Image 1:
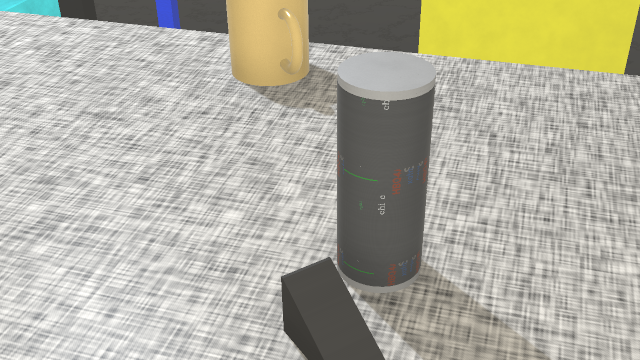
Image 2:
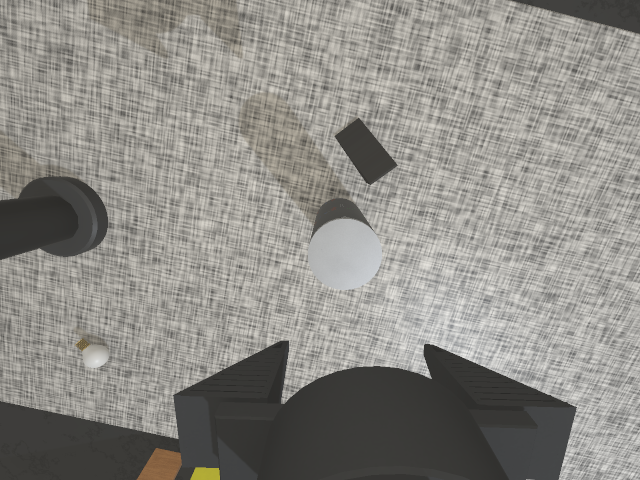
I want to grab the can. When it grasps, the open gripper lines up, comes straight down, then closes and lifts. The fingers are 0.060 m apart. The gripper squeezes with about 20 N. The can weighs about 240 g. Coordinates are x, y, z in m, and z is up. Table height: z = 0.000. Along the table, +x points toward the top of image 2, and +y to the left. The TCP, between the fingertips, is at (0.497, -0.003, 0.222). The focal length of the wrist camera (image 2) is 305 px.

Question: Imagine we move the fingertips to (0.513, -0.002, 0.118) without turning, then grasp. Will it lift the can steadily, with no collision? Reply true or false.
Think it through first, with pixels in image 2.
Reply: Open fingertips: (304, 248) and (383, 249)
Their height above the table: 0.118 m
Way in: clear.
The fingers overlap it by 0.016 m from their tips.
Width at the pads: 0.052 m
Once gripped, the pads press on it head-on.
Weight: about 240 g
Center of mass: (341, 234), 0.003 m horizontally from the middle of where it's gripped
The pads can hold that.
Answer: true

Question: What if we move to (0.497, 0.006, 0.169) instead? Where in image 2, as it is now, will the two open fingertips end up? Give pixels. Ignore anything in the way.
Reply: (285, 295) and (383, 297)

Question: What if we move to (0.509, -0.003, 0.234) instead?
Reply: (284, 335) and (435, 339)

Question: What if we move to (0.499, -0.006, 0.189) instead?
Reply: (302, 307) and (411, 310)

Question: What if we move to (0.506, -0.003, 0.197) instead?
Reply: (294, 302) and (410, 304)
